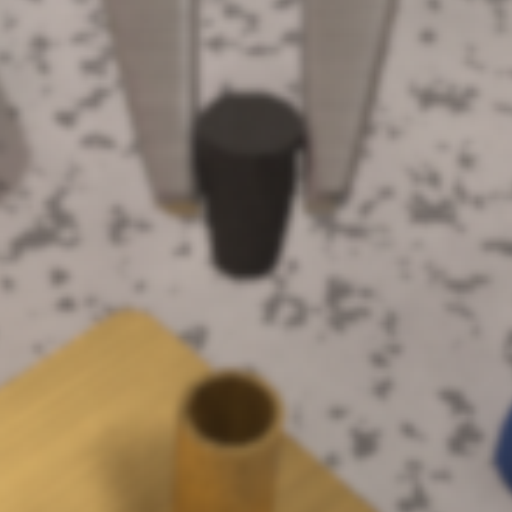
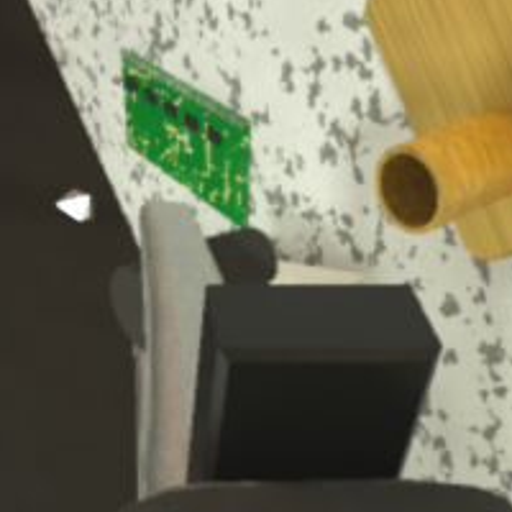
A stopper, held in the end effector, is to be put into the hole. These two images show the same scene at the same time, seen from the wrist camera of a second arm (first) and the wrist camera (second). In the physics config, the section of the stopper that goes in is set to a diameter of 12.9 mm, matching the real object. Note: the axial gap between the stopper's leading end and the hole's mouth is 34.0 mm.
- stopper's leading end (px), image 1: (245, 257)
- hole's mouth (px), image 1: (231, 410)
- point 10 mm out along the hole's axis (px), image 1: (235, 368)
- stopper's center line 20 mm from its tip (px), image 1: (250, 144)
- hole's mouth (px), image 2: (408, 190)
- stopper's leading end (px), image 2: (257, 255)
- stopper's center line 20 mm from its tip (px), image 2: (158, 301)
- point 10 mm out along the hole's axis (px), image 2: (366, 208)
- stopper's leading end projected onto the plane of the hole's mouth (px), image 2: (408, 191)
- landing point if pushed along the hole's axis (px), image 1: (232, 409)
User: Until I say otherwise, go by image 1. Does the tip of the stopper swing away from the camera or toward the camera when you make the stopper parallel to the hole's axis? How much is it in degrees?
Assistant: away, 5°
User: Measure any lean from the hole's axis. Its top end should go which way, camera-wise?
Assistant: Toward the camera.
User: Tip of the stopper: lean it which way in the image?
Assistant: Left
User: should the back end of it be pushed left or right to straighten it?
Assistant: right
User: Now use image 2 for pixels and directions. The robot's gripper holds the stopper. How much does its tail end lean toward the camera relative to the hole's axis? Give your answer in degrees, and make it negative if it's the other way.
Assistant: 5
